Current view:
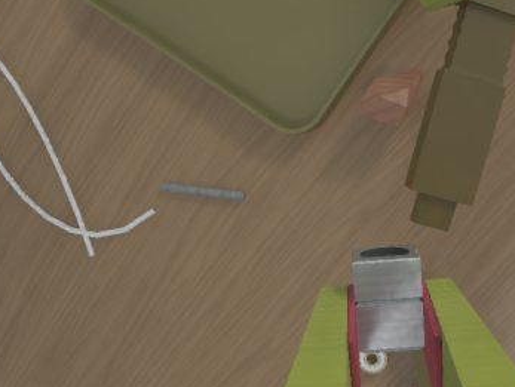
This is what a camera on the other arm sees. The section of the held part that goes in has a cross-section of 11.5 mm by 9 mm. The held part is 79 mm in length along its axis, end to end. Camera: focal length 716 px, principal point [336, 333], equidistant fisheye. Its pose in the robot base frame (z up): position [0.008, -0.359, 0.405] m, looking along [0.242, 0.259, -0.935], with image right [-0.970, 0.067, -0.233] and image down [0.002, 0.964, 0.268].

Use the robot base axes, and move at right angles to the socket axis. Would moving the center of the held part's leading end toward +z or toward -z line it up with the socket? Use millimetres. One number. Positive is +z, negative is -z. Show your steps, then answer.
Move to the right ≈ -12.2 mm, along [-0.99, -0.01, -0.15]
Move away from the viewer ≈ -22.7 mm, along [0.15, -0.07, -0.99]
z: -12.2 × -0.15 + -22.7 × -0.99 = 24.3 mm
So: 24.3

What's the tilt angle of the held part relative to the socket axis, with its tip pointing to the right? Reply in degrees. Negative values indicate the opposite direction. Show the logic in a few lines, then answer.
Tip at [429, 225]
50 mm back along its center line: [477, 54]
If it were straight, that would be at [417, 46]
The difference has a component of 60.6 px to the right
At about 3.66 px/mm, that's 60.6 / 3.66 = 16.6 mm
Its back end leans asin(16.6 / 50) = 19° that way, so its tip points to the left
So: -19

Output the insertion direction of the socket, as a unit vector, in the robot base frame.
[0.00, 1.00, -0.07]

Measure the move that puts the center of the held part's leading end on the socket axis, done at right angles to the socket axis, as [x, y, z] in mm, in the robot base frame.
[8.8, 1.7, 24.1]

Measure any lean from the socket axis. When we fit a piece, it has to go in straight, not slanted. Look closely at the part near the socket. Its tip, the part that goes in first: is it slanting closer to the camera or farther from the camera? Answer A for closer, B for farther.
A

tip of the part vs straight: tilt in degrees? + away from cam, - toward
-3°

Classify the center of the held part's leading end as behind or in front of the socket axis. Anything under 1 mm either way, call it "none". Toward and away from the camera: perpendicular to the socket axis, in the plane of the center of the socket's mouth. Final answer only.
behind

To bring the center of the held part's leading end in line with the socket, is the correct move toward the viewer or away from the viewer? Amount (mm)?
22.7 mm toward

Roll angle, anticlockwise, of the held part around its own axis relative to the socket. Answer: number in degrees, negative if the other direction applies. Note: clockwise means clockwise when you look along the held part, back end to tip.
6
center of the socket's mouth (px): [384, 252]
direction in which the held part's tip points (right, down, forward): [-0.25, 0.92, 0.30]
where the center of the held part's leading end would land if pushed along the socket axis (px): [429, 232]
